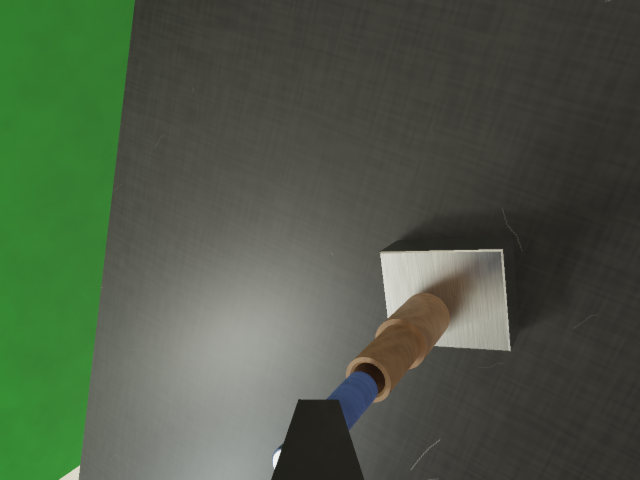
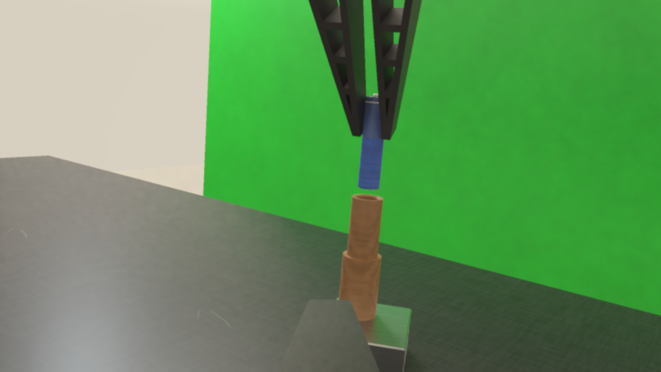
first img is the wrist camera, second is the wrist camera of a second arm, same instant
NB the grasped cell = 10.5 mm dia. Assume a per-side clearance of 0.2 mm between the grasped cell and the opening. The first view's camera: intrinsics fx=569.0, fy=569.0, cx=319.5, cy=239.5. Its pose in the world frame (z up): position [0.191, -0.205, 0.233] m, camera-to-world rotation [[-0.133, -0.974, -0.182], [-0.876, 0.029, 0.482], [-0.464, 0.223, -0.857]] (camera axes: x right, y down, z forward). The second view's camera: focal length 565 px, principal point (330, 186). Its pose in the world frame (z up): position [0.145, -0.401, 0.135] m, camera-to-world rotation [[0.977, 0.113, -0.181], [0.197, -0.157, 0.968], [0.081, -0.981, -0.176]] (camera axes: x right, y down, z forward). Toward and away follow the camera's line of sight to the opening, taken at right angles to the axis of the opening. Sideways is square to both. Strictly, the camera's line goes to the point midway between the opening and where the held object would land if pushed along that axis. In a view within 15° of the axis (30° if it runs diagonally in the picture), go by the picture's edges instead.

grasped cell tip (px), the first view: (362, 386)
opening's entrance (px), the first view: (368, 379)
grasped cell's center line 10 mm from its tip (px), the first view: (348, 401)
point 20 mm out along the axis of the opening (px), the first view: (340, 410)
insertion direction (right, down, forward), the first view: [0.46, -0.22, 0.86]
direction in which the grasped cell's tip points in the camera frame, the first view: [0.46, -0.22, 0.86]
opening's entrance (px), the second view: (367, 197)
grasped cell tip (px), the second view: (368, 187)
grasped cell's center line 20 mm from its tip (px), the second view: (372, 147)
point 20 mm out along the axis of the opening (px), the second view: (371, 156)
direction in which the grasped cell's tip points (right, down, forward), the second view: [-0.08, 0.98, 0.18]
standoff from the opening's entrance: 4.7 mm
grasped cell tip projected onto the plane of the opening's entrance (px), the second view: (367, 197)
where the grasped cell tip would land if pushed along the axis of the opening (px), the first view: (368, 380)
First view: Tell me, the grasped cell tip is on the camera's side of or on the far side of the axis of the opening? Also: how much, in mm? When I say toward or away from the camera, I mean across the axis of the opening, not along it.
0.1 mm to the camera's side
